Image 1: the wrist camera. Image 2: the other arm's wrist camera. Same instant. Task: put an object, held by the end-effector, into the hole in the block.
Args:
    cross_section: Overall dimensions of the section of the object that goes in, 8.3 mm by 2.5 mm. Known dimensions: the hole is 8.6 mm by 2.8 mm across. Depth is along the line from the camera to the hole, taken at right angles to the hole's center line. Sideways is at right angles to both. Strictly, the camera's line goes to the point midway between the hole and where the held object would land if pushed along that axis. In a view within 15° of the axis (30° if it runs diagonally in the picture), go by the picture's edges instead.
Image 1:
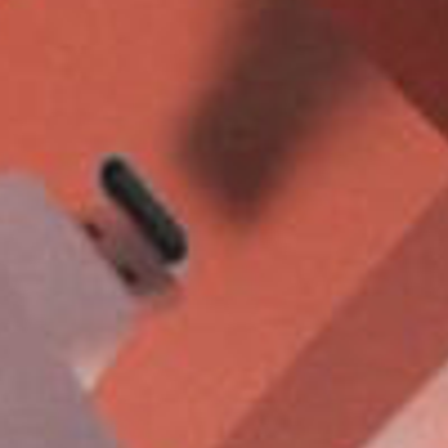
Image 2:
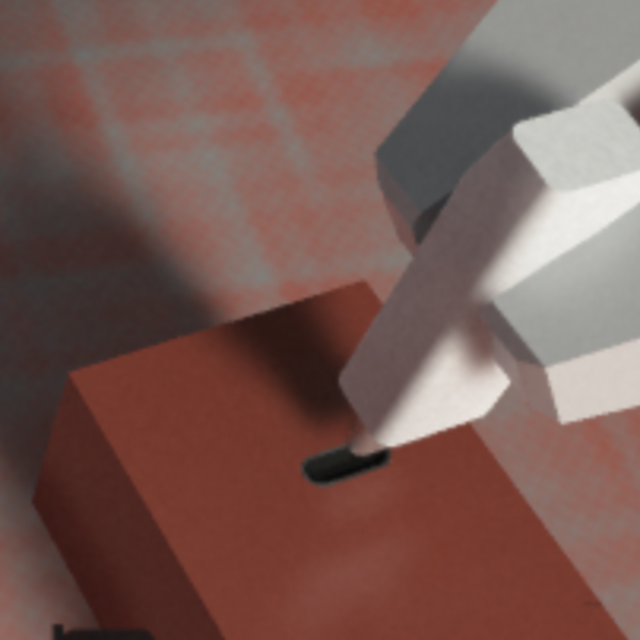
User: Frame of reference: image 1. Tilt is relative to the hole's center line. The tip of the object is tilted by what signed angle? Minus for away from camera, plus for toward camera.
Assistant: +4°
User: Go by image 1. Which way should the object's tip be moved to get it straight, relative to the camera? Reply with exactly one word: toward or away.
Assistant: away
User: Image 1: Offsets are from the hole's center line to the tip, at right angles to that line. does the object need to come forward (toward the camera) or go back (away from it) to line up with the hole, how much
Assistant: back, 2 mm
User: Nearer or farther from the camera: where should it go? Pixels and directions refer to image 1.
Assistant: farther
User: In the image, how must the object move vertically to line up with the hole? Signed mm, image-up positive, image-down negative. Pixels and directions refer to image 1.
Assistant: +3 mm
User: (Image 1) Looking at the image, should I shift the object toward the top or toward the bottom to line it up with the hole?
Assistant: Shift it toward the top of the image.
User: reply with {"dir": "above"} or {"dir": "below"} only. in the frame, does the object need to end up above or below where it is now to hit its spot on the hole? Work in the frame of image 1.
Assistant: {"dir": "above"}
